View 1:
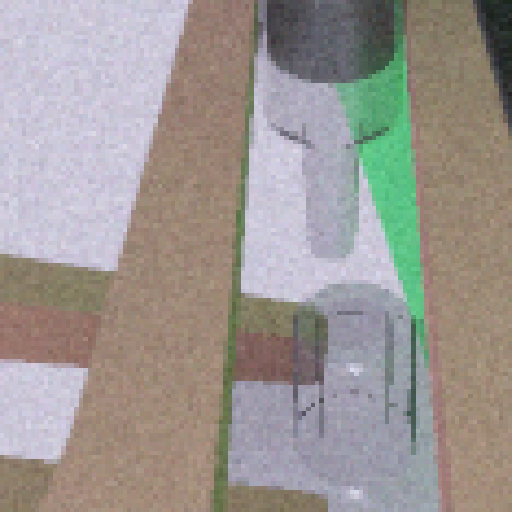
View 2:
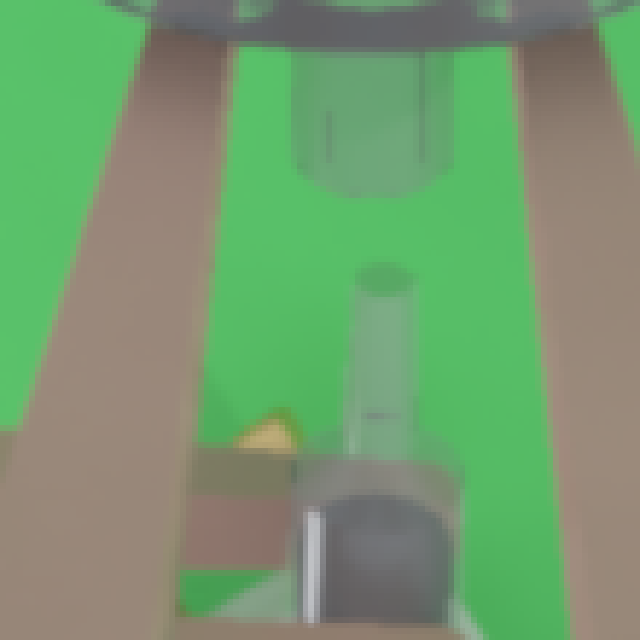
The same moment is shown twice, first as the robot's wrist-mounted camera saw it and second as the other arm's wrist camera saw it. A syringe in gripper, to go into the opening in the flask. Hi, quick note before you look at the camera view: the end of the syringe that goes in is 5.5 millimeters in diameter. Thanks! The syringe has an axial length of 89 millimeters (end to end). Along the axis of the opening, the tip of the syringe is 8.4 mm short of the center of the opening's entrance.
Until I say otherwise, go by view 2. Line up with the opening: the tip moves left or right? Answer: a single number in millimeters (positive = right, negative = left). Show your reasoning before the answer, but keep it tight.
Tip at x=384, y=278, opening at x=373, y=159
Gap along the axis ≈ 8.4 mm
Pushed straight in, it lands at x=384, y=173
Its miss has a component of 11.5 px right
Scale that way ≈ 13.82 px/mm
Offset = 11.5 / 13.82 = 0.8 mm
So: -0.8

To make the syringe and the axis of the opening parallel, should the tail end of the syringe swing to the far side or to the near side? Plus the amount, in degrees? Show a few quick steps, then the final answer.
Tip at x=384, y=278
20 mm back along its center line: x=376, y=519
If it were straight, that would be at x=384, y=521
The difference has a component of 1.3 px to the far side
At about 9.04 px/mm, that's 1.3 / 9.04 = 0.1 mm
Its tail end leans asin(0.1 / 20) = 0° that way
So: 0°

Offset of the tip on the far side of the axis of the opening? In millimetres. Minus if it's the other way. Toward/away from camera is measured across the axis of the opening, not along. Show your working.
View 2: tip at x=384, y=278, opening at x=373, y=159
View 1: tip at x=331, y=244, opening at x=354, y=322
Let g be the gap along the axis, d the offset away from view 2's camera, and s the offset to the right in view 2
s ≈ 0.8 mm
In view 2 it looks 8.3 mm out along the axis: 0.88 g - 0.48 d = 8.3
In view 1 it looks -2.1 mm across the axis (right is positive): 1.0 d - 0.02 s = -2.1
Solving: g = 8.3 mm, d = -2.1 mm
So: -2.1
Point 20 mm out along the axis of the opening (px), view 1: x=353, y=145
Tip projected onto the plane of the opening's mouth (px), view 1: x=332, y=316

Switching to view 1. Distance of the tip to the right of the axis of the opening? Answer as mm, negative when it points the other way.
-2.1

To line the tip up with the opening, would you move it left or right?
Right
